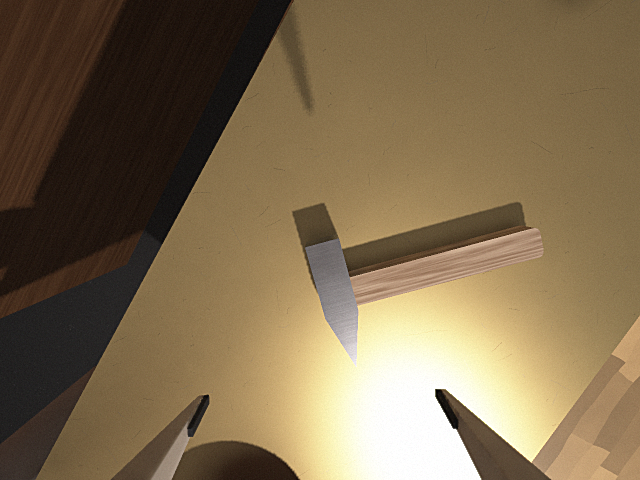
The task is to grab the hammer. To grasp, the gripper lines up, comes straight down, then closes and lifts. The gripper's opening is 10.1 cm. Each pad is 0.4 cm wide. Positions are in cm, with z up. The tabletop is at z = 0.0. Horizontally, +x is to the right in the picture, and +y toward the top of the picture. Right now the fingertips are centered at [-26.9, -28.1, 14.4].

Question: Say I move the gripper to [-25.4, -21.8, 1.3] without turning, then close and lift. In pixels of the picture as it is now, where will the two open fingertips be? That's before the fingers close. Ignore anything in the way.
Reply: [272, 226] and [404, 222]

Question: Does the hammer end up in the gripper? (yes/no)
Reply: no

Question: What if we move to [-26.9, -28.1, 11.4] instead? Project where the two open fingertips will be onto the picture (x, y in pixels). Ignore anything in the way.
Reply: [225, 367] and [417, 361]

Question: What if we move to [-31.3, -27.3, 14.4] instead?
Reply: [109, 381] and [336, 375]
